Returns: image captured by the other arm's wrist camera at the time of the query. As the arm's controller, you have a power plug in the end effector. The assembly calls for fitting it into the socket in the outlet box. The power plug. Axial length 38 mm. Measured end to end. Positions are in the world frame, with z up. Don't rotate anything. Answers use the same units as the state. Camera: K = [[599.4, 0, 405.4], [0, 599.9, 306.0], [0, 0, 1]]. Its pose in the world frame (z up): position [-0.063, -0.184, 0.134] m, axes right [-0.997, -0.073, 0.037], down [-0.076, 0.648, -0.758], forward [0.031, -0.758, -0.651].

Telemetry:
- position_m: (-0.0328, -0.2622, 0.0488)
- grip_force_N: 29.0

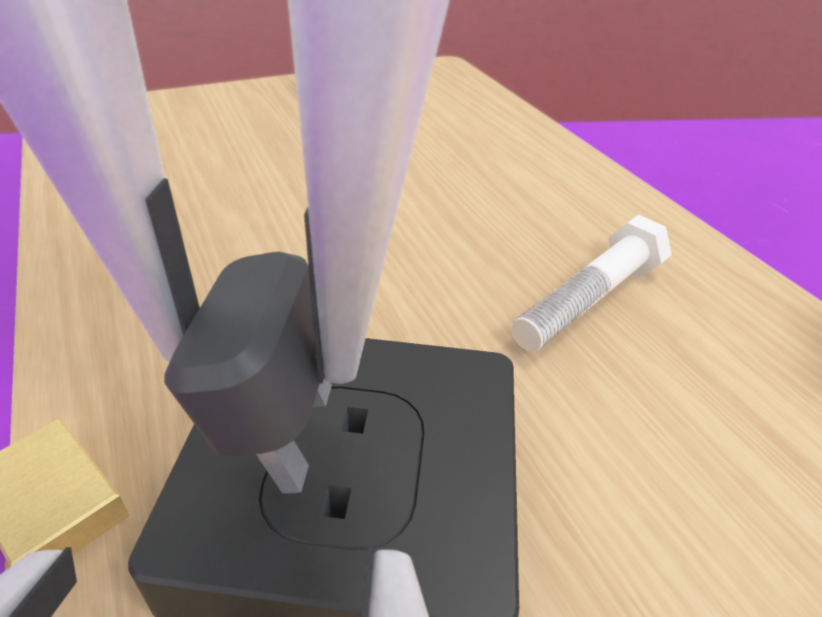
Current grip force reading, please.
29.0 N
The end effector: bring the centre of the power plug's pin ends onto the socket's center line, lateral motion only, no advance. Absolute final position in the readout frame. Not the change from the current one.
(-0.0402, -0.2637, 0.0488)
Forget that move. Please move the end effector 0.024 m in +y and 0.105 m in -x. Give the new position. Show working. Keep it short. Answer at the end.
Now at (-0.0328, -0.2622, 0.0488)
Move by (-0.1050, 0.0240, 0.0000)
x: -0.0328 - 0.1050 = -0.1378
y: -0.2622 + 0.0240 = -0.2382
z: 0.0488 + 0.0000 = 0.0488
Final answer: (-0.1378, -0.2382, 0.0488)
